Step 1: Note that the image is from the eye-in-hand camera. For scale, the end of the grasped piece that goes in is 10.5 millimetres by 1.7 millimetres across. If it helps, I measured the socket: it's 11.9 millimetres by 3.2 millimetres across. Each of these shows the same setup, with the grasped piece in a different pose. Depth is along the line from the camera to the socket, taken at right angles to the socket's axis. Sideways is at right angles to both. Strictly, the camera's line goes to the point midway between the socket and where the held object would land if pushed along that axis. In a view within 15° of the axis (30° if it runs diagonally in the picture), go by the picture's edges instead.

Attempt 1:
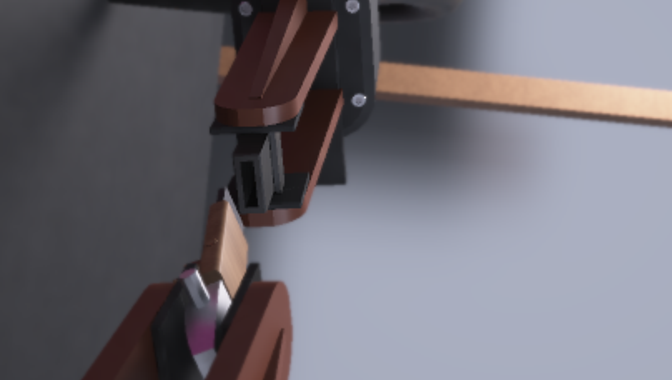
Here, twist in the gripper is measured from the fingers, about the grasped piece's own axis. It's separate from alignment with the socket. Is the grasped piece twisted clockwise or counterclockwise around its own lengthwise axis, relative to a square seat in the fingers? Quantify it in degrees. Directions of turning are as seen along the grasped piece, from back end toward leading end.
16.6° counterclockwise

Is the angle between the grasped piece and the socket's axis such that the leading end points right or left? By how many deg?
5.7° left

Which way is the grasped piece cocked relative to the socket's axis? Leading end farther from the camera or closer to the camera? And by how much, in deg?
5.2° farther

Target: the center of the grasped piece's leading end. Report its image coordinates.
(231, 205)

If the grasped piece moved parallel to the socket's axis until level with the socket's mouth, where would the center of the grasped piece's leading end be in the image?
(238, 187)

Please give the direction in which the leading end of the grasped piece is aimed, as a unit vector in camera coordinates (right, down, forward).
[-0.22, -0.30, 0.93]

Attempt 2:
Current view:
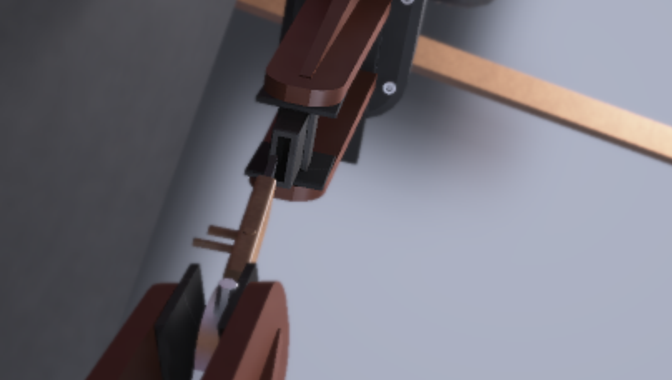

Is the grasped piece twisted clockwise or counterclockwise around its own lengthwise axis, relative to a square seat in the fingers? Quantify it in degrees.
16.2° clockwise

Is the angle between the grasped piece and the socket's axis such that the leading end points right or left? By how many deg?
4.7° left

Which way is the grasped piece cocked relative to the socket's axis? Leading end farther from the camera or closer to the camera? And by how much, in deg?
3.1° closer

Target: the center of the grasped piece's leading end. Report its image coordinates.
(271, 172)

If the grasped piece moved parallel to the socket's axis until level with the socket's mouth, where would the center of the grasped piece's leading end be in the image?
(286, 142)

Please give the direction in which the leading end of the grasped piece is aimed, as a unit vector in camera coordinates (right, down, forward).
[-0.07, -0.44, 0.89]

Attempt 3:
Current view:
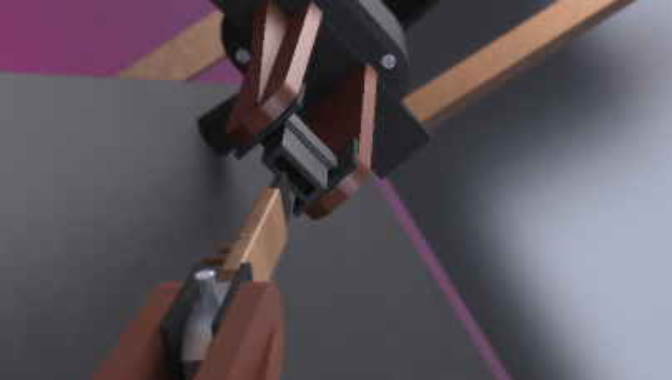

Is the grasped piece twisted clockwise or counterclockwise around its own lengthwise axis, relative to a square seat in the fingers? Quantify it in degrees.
3.2° counterclockwise

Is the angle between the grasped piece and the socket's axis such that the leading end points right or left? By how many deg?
6.8° right

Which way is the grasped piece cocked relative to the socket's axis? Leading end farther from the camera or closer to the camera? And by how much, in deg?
4.9° closer

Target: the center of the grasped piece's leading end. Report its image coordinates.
(285, 189)

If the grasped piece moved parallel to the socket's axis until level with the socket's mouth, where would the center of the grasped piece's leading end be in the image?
(287, 177)

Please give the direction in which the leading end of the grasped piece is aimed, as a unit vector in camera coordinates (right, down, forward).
[-0.02, -0.37, 0.93]

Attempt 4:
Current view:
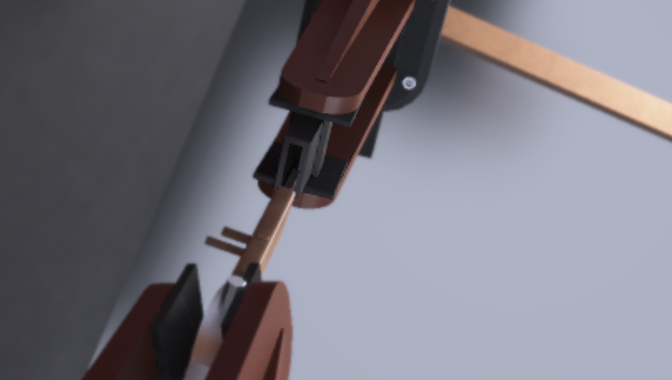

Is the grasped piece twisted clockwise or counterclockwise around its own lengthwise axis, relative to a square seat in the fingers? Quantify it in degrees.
23.0° clockwise

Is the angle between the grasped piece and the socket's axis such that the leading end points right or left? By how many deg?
0.4° left

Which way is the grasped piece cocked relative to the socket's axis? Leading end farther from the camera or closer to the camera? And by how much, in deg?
1.2° farther

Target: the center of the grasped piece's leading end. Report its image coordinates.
(291, 186)

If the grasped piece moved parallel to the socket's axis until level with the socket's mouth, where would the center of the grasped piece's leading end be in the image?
(299, 169)

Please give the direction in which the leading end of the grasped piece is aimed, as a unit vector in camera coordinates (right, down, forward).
[0.00, -0.38, 0.92]

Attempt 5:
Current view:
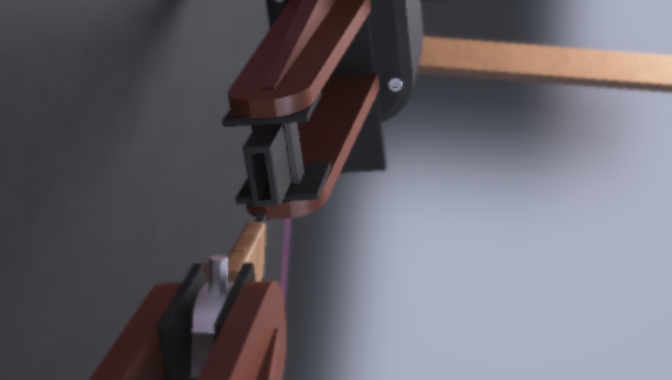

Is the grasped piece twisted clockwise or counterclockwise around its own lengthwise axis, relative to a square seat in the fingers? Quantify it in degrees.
5.6° clockwise

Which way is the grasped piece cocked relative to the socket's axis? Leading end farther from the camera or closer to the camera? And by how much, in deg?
13.0° farther

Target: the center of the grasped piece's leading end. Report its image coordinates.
(262, 233)

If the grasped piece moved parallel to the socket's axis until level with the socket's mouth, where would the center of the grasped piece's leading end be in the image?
(269, 219)

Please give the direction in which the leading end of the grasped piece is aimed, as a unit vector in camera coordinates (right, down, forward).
[-0.12, -0.17, 0.98]

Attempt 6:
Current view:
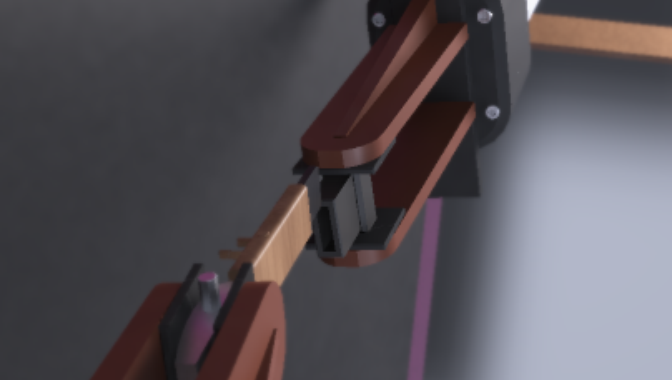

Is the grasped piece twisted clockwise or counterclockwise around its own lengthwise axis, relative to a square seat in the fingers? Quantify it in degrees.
0.1° counterclockwise

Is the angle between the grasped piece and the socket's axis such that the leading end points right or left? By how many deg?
1.8° left

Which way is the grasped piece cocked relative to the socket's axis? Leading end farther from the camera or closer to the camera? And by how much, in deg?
1.3° farther

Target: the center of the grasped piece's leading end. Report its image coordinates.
(316, 183)

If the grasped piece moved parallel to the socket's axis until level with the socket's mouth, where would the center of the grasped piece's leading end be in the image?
(318, 182)

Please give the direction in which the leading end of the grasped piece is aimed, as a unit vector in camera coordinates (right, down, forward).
[0.10, -0.39, 0.91]

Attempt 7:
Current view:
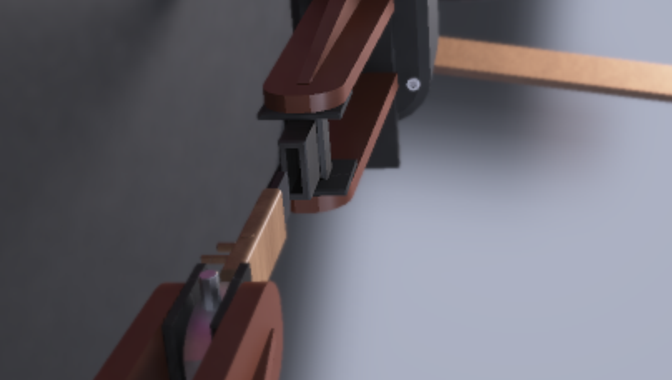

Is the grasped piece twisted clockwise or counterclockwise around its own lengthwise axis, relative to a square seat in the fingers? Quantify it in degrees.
0.0°

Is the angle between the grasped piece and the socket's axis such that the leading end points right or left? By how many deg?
0.0°

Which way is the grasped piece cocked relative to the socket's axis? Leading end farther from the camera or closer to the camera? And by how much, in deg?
0.0°

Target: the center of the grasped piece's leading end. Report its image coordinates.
(285, 189)

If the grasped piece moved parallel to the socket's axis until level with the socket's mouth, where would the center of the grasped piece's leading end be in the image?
(294, 171)

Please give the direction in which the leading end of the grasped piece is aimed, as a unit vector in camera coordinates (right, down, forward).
[-0.02, -0.37, 0.93]

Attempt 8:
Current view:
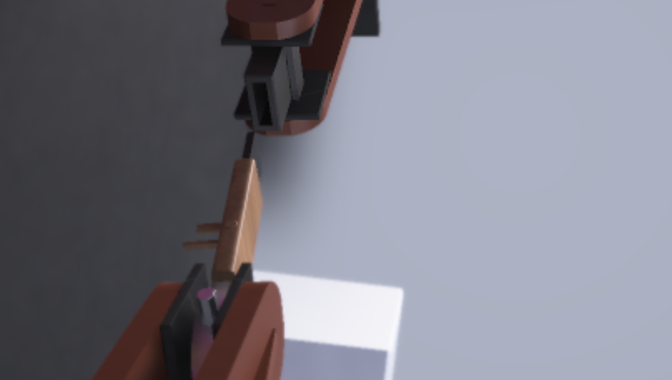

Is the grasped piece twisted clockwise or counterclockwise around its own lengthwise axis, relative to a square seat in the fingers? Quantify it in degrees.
0.1° counterclockwise

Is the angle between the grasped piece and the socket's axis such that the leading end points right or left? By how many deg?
4.2° left

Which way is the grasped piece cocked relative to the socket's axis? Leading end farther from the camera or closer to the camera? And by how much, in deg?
4.0° farther

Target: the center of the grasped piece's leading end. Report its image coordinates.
(255, 148)

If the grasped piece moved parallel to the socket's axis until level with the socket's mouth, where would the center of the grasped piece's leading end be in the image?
(262, 125)

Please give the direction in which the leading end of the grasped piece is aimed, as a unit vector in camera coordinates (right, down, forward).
[-0.11, -0.55, 0.83]
